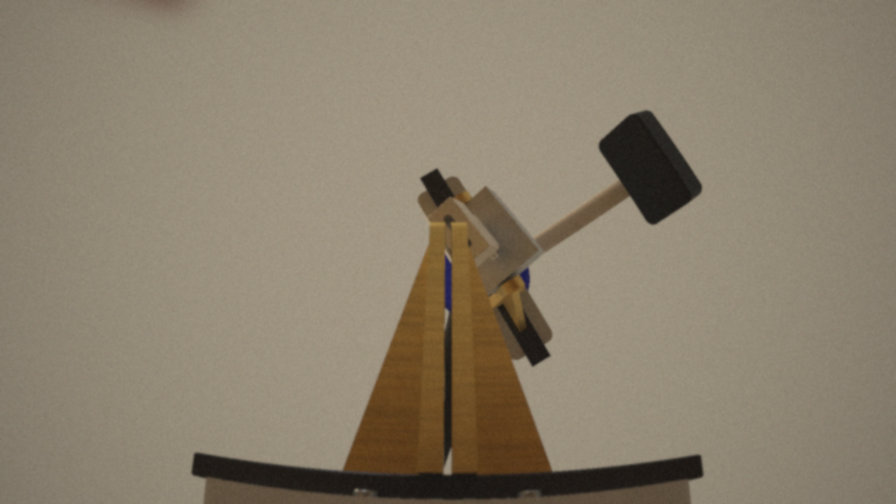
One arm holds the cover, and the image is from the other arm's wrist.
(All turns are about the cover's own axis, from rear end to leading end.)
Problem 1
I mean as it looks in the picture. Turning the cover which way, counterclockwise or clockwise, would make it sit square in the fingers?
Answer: clockwise
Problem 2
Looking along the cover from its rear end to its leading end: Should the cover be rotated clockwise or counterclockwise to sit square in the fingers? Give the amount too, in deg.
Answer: counterclockwise, 8°
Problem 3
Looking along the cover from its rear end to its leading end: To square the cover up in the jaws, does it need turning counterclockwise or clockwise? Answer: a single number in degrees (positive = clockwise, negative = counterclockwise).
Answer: -8
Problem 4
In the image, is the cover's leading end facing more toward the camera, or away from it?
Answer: toward
